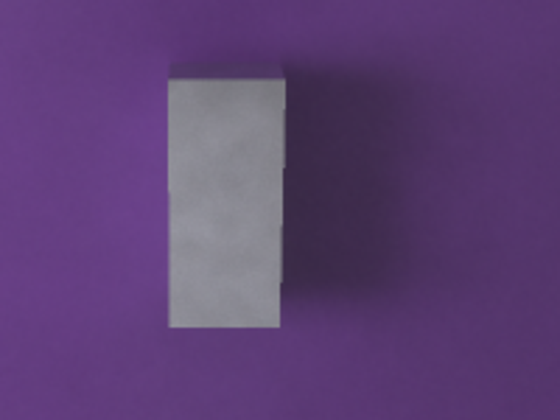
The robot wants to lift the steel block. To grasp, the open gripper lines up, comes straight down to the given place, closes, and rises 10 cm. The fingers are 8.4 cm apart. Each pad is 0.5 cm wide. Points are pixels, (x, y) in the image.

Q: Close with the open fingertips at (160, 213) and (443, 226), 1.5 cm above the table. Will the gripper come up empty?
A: No
